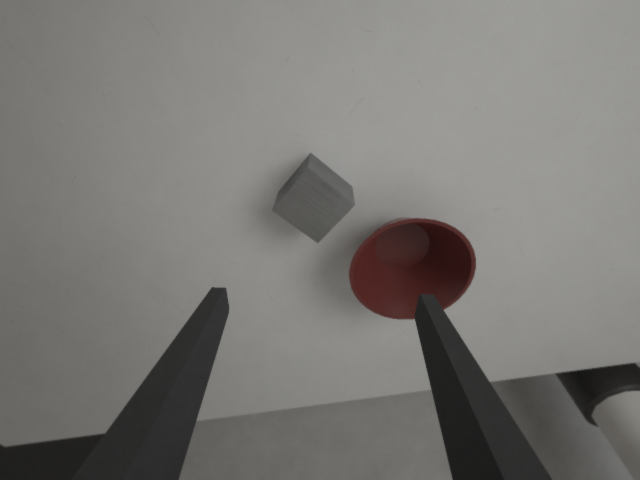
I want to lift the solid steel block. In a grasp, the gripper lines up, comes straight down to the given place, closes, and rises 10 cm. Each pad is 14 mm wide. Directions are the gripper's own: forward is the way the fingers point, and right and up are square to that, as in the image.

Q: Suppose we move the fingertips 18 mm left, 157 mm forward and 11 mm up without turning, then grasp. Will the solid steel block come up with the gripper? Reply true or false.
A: false

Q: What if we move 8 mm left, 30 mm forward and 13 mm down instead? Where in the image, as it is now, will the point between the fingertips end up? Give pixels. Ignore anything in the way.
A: [307, 282]

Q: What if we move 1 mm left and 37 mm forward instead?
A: [321, 255]

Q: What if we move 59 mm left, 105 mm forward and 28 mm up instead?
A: [238, 161]

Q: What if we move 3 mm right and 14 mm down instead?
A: [328, 325]

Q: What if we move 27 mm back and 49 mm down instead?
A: [318, 424]

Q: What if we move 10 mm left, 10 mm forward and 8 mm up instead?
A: [300, 272]

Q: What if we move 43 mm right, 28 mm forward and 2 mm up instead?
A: [406, 264]

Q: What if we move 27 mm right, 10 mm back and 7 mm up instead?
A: [388, 307]
